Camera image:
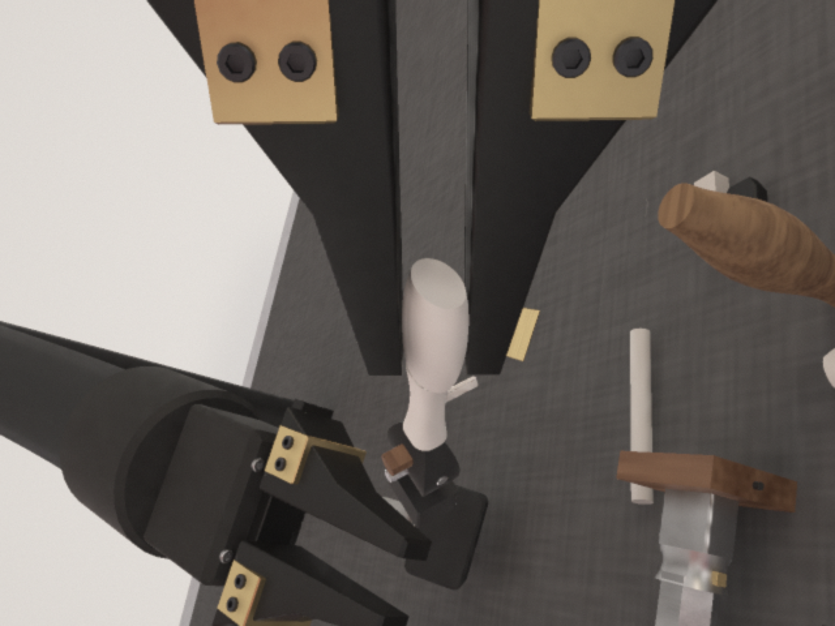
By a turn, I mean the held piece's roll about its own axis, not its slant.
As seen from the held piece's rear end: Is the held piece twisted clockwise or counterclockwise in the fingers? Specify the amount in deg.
counterclockwise, 31 degrees
